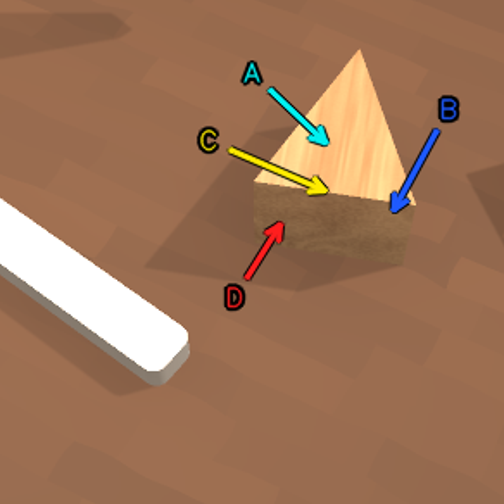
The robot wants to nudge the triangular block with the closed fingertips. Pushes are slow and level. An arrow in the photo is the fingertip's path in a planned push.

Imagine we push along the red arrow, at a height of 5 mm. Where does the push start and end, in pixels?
From (247, 277) to (280, 224)

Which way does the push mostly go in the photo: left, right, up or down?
up

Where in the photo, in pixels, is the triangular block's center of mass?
(339, 175)

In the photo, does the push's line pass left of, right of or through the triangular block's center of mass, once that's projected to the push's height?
Left of it

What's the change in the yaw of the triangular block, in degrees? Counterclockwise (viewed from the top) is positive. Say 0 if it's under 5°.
-17
